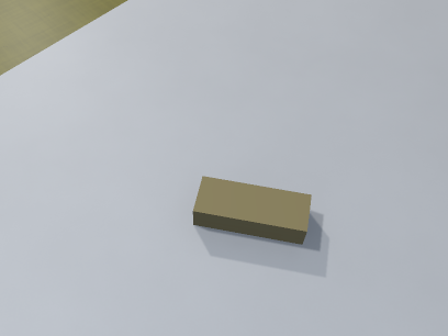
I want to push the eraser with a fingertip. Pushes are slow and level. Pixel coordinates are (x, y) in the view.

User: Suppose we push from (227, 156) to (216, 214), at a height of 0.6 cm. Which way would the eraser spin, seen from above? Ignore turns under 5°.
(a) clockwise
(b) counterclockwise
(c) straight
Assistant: b
